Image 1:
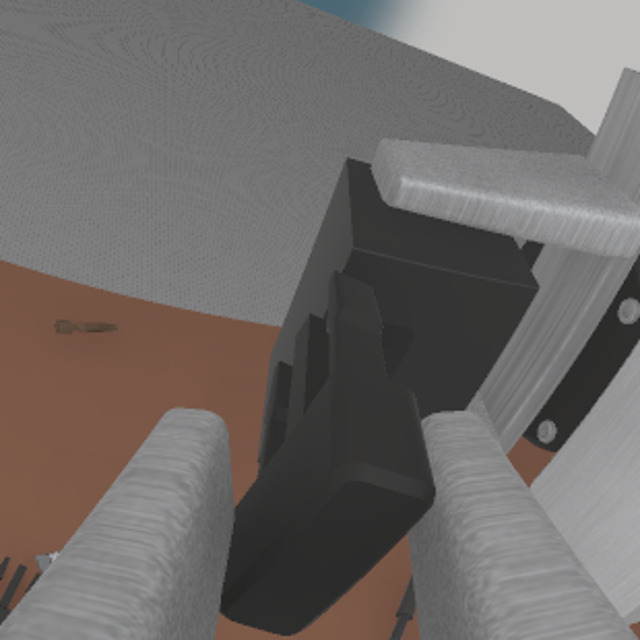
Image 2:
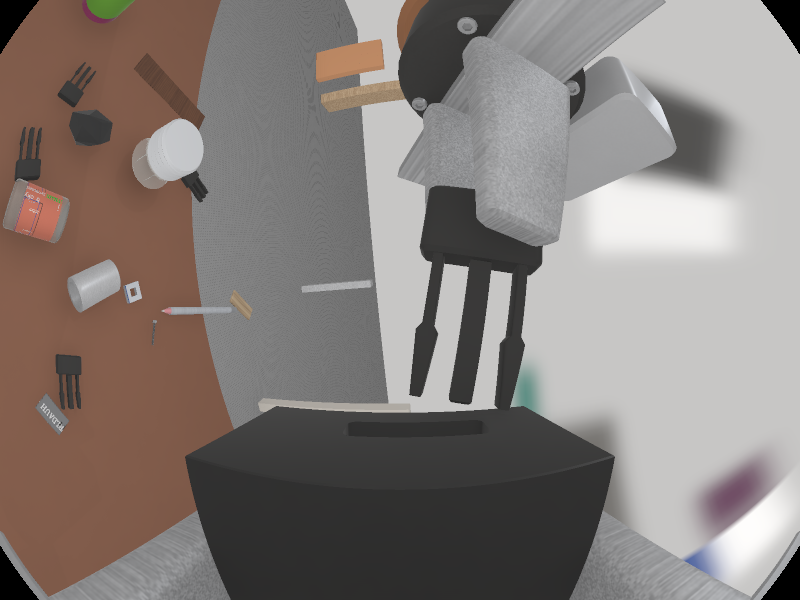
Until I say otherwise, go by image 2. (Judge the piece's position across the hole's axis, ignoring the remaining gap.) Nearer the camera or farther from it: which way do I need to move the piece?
Nearer the camera.
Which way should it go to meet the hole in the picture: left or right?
Left
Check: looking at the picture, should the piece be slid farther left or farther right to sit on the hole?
Farther left
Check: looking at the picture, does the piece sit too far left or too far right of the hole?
Too far right
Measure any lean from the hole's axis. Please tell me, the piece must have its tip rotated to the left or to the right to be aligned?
To the right.
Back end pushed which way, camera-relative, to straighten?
Toward the camera.
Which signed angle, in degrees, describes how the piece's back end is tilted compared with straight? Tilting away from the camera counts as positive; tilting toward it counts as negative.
+5°
